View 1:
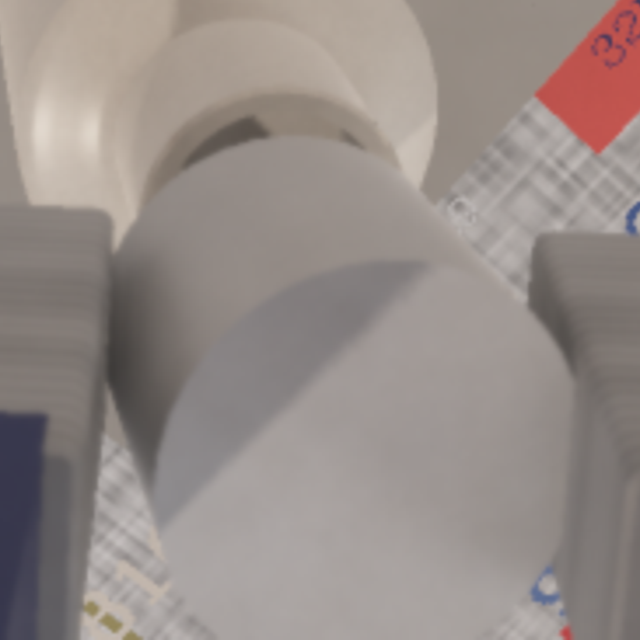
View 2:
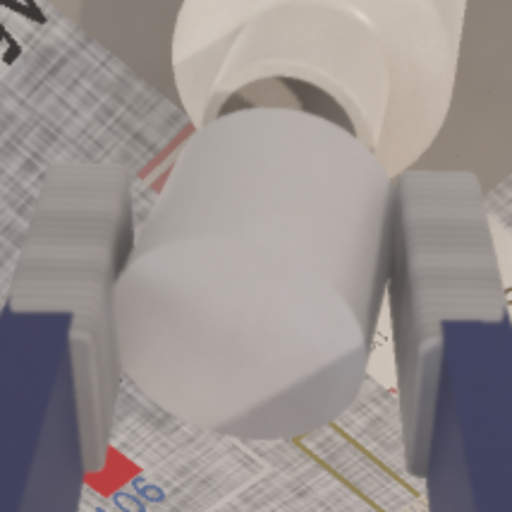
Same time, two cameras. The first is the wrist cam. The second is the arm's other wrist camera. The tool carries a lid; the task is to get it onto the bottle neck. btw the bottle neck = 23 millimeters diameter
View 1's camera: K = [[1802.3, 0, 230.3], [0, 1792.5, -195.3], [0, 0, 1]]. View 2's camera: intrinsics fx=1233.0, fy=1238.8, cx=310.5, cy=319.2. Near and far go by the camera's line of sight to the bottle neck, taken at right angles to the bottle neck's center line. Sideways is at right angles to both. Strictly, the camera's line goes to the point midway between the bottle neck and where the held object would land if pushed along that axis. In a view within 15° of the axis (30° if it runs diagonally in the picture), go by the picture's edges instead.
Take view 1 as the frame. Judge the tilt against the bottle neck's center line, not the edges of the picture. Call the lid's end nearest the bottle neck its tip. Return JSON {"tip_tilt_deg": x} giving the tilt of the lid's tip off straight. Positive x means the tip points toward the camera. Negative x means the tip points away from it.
{"tip_tilt_deg": -3}
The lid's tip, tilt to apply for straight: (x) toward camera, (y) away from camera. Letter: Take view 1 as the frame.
x
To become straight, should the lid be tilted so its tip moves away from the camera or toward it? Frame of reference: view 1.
It should be tilted so its tip moves toward the camera.
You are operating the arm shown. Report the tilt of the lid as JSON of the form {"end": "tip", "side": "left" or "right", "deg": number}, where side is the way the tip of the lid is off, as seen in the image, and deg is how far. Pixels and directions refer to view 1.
{"end": "tip", "side": "left", "deg": 3}
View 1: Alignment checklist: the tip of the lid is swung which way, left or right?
left
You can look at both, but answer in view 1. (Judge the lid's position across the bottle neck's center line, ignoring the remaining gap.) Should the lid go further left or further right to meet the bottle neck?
right
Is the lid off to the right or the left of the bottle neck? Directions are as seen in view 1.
It's off to the left.
